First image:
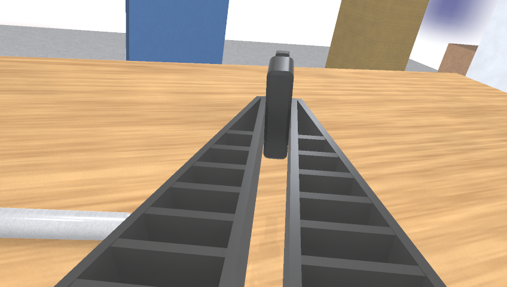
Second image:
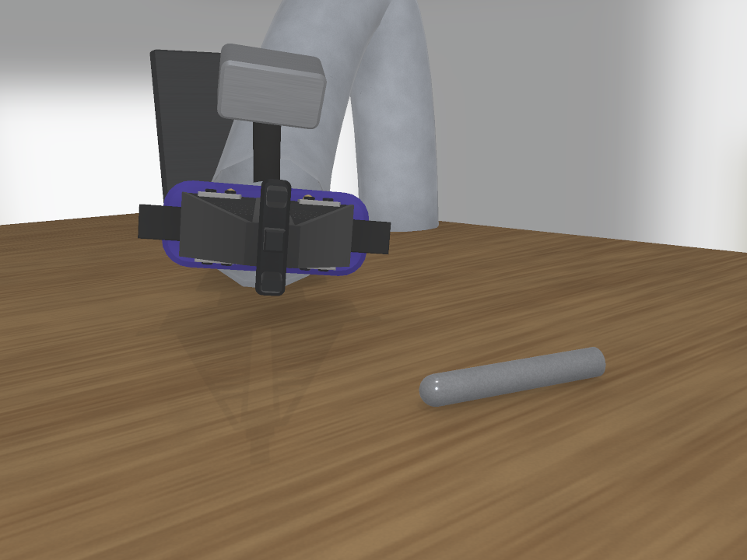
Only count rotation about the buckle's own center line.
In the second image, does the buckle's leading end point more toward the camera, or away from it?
Toward
